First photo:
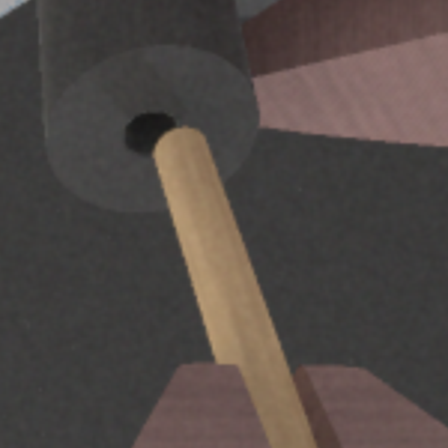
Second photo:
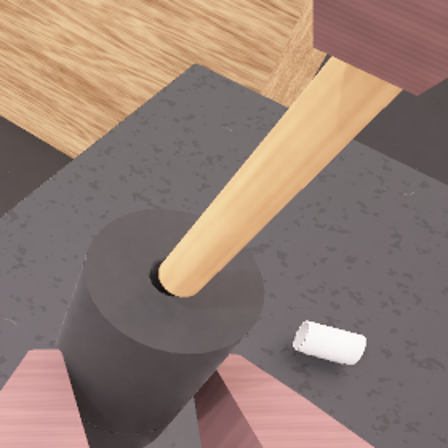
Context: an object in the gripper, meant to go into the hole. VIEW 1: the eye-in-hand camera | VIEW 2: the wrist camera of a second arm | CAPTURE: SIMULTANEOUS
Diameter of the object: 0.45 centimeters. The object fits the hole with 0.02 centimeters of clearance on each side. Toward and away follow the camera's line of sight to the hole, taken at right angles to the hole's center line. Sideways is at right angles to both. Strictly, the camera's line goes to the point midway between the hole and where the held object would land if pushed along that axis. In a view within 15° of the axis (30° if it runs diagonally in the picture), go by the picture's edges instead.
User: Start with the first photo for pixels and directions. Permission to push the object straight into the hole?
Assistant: No. Swing the object's rear end 5° left and 7° away from the camera, pivoting on its tip. Shift the object 2.3 mm left. Then slide it straight in.
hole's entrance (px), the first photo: [150, 134]
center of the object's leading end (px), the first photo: [180, 150]
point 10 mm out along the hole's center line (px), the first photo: [161, 213]
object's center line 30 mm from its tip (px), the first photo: [260, 390]
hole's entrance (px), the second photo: [173, 276]
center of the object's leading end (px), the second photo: [180, 276]
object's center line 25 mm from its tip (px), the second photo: [358, 81]
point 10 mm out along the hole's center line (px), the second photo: [210, 211]
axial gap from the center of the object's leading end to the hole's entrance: 3.0 mm
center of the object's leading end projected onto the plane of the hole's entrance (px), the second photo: [170, 294]
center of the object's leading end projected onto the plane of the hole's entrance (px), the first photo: [176, 127]
